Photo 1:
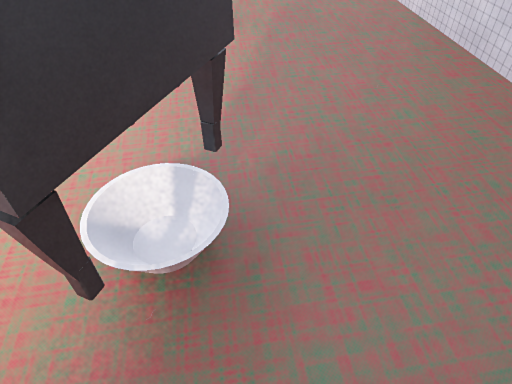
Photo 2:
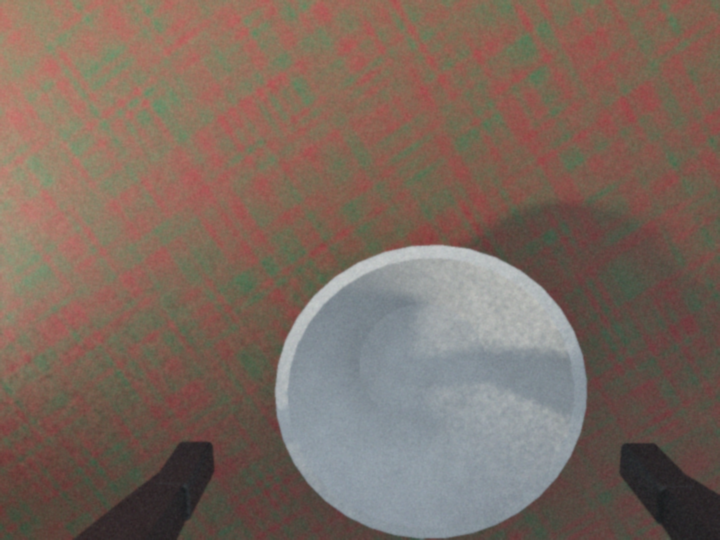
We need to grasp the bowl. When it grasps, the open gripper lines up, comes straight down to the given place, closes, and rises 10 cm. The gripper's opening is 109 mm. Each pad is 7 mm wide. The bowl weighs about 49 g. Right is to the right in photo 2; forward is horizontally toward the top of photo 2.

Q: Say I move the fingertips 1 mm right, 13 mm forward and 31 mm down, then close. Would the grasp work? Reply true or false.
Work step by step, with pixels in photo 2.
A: Open fingertips: (240, 372) and (584, 372)
Their height above the table: 14 mm
Way in: clear.
The fingers overlap it by 18 mm from their tips.
Width at the pads: 87 mm
Once gripped, the pads press on it head-on.
Weight: about 49 g
Center of mass: (424, 376), 5 mm horizontally from the middle of where it's gripped
The pads can hold that.
Answer: true
